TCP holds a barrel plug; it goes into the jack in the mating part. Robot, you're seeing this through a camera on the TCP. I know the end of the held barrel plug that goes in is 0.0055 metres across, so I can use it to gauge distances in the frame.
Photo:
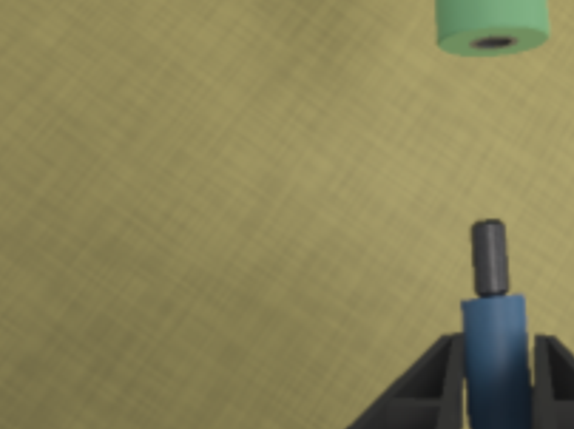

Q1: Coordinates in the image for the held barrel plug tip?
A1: (487, 220)
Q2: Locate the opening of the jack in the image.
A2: (493, 42)
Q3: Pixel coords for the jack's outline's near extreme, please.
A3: (493, 37)
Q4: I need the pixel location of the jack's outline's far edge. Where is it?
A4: (494, 47)
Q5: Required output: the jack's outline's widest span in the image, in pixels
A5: 36 px
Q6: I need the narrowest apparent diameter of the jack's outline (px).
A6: 10 px
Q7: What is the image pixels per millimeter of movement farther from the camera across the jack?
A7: 1.6
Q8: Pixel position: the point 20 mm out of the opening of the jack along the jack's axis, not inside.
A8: (503, 168)
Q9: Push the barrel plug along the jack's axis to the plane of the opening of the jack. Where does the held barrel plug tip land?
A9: (475, 50)
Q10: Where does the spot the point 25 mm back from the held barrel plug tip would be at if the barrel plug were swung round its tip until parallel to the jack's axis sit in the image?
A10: (499, 402)
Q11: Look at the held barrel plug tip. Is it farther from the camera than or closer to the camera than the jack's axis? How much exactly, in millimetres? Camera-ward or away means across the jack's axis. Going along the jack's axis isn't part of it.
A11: farther, 3.9 mm
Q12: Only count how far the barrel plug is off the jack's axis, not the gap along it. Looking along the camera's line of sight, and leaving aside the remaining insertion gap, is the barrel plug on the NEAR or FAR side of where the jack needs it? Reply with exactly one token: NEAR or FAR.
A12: FAR
